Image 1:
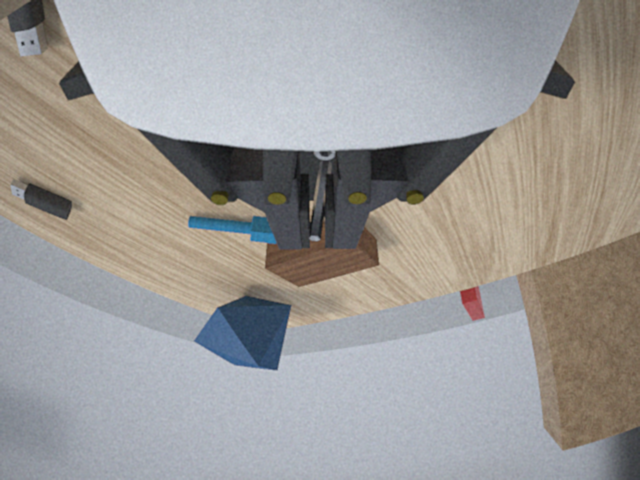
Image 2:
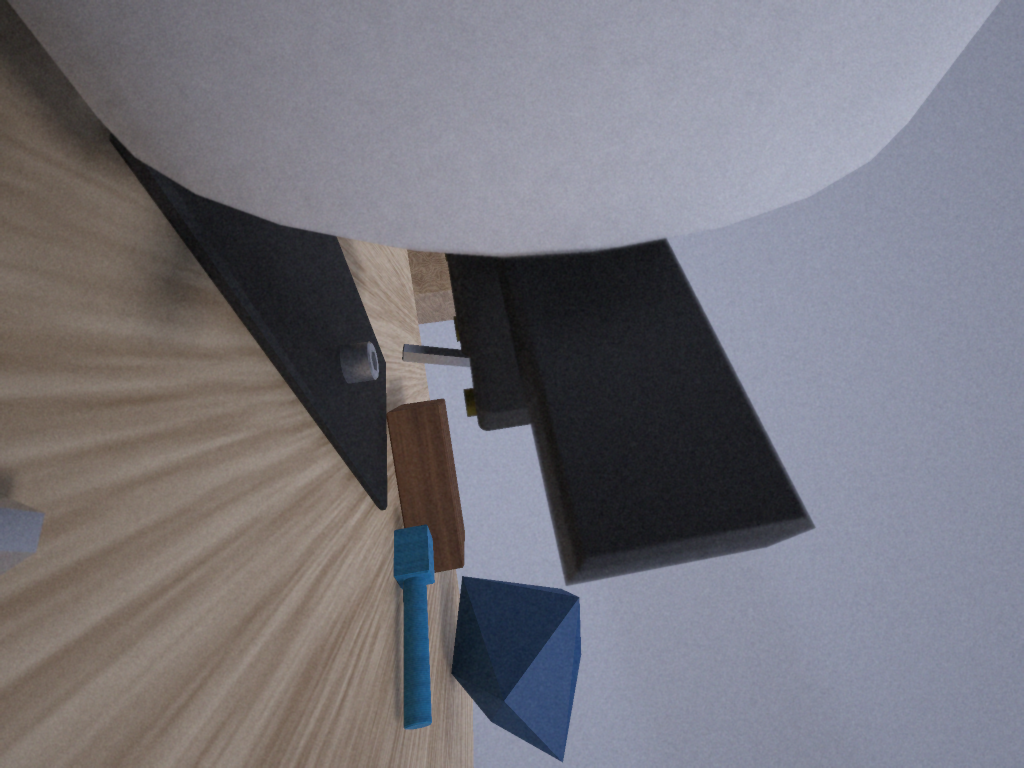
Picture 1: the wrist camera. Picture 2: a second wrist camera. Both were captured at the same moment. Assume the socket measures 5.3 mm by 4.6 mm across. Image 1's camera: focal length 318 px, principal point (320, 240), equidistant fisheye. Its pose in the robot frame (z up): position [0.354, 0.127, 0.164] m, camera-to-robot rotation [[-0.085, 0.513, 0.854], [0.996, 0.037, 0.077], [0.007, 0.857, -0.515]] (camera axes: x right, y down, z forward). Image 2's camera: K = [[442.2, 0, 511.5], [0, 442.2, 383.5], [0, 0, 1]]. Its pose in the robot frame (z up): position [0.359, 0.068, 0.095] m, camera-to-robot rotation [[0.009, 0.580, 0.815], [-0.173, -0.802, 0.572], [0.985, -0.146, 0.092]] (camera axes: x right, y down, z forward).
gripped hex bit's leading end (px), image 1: (326, 162)
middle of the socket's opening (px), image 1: (325, 152)
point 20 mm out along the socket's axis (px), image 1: (326, 191)
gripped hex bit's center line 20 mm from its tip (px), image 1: (318, 210)
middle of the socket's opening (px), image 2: (374, 360)
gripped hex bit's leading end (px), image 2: (402, 352)
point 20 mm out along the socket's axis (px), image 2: (459, 348)
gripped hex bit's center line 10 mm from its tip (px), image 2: (446, 356)
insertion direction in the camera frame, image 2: [-0.98, 0.15, -0.09]
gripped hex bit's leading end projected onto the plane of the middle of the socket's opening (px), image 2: (372, 356)
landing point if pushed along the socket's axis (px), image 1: (325, 150)
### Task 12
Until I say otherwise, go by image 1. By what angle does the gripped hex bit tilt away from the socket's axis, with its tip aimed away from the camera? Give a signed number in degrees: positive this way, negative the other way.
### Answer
-11.5
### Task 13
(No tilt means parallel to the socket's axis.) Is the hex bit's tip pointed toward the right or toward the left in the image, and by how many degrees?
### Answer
Toward the right, 8.9°
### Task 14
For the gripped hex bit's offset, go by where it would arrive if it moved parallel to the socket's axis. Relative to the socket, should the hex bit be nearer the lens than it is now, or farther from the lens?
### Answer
Farther
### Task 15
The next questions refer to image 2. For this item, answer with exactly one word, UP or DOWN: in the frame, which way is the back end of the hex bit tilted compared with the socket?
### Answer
DOWN
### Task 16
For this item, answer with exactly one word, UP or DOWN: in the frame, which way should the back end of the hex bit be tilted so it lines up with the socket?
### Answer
UP
